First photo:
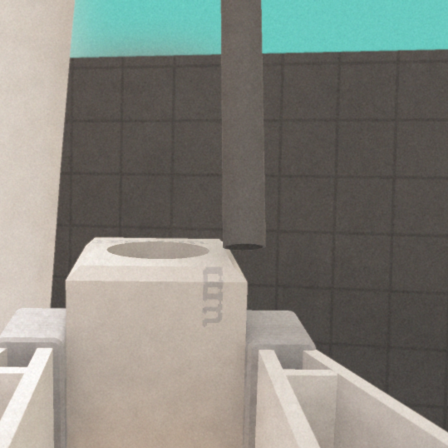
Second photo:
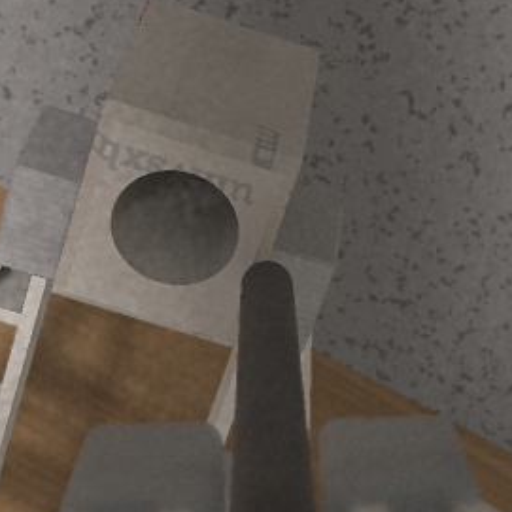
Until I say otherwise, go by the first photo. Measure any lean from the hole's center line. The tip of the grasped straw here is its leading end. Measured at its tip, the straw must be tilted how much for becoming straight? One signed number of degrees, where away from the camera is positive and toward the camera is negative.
+18°

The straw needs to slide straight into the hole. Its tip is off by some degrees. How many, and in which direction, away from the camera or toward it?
18 degrees, toward the camera.

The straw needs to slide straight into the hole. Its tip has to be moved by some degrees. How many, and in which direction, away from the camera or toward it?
18 degrees, away from the camera.

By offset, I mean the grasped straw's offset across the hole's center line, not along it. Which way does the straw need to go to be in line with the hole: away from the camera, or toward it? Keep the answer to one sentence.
It needs to go away from the camera.

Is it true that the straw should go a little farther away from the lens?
Yes

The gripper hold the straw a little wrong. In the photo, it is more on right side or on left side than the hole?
Right side

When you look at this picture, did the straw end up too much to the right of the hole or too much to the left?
right

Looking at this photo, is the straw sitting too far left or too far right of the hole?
It's sitting too far right.
